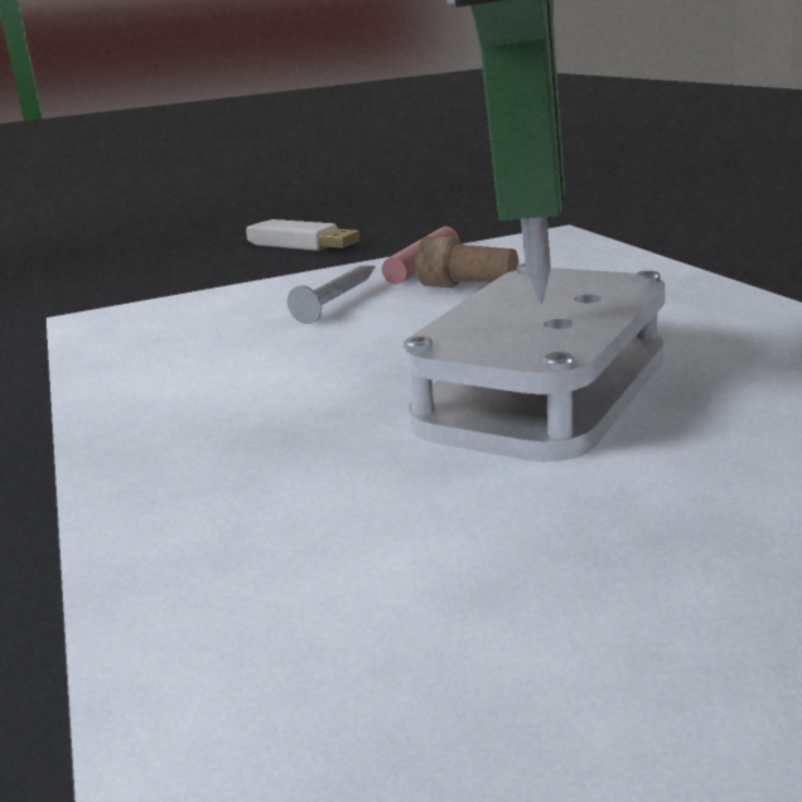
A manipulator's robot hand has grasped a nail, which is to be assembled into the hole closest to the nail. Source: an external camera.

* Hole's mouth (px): (559, 323)
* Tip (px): (541, 303)
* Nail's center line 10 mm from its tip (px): (537, 260)
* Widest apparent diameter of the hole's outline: 31 px
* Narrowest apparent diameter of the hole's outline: 10 px
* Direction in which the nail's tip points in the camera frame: [0.14, 0.93, 0.34]
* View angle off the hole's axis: 70.8 degrees

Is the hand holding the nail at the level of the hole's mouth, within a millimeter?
No
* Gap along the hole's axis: 4.8 mm
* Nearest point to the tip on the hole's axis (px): (558, 303)
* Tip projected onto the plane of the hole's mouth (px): (541, 323)

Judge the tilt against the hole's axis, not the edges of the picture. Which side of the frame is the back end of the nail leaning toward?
Left

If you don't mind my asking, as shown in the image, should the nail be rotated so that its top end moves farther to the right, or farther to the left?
Its top end should move 3.0° farther to the right.

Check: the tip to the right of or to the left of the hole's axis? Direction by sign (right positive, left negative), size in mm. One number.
-3.8

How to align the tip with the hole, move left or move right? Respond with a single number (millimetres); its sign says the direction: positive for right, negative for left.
+3.8
